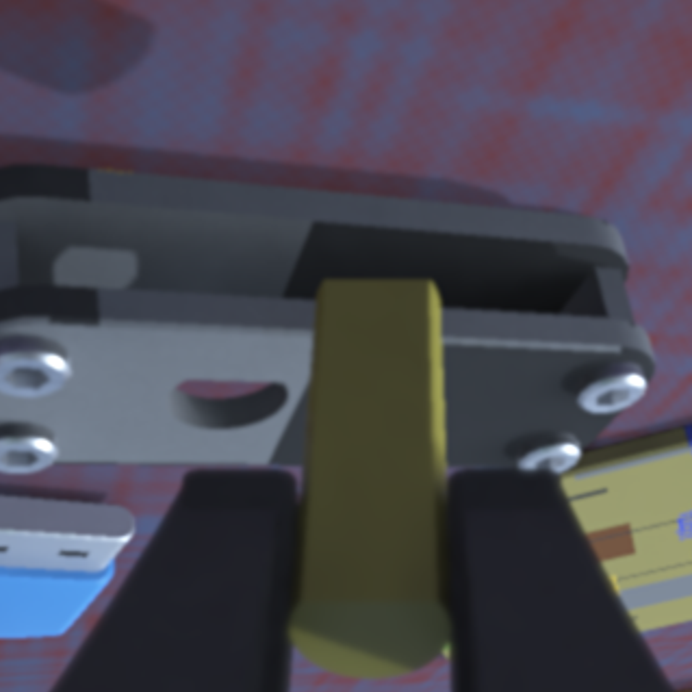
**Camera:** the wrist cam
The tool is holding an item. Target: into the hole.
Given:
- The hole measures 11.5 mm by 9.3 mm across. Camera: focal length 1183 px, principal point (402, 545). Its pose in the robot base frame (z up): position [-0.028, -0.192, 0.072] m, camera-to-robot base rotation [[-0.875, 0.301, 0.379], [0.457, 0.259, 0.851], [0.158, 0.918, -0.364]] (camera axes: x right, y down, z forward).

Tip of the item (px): (377, 309)
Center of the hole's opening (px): (228, 400)
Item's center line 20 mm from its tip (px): (373, 484)
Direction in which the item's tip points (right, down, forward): [0.00, -0.74, 0.67]
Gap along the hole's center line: 3 mm
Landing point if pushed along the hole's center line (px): (371, 276)
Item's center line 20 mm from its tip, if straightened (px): (417, 536)
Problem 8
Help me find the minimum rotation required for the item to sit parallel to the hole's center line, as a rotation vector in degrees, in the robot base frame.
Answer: [-22, 2, 0]
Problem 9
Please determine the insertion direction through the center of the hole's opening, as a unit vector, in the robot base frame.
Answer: [0.00, 0.00, -1.00]
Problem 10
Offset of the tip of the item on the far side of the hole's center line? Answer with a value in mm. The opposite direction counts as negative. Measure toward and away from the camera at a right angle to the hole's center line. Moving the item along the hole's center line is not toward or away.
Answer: -17
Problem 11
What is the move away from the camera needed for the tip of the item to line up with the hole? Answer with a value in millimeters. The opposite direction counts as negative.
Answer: 17
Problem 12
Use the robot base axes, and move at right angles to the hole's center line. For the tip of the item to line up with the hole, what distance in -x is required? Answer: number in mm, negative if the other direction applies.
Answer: -20
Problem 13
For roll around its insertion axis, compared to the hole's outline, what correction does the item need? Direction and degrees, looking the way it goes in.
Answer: Clockwise 17.6°
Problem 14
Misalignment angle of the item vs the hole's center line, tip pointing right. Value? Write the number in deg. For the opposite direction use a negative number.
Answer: 8.6
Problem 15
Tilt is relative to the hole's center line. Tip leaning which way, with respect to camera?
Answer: Away from the camera.
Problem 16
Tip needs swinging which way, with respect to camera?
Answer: Toward the camera.
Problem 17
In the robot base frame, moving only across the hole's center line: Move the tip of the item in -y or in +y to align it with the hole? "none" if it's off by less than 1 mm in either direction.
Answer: +y
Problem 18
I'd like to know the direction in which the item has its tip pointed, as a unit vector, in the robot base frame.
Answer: [0.03, 0.38, -0.93]
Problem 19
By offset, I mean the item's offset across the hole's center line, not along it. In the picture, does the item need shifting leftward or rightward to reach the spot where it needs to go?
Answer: It needs shifting leftward.
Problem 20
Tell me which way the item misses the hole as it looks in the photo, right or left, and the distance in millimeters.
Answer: Right, 14 millimeters
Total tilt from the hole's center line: 22.3°
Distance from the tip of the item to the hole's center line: 22 mm
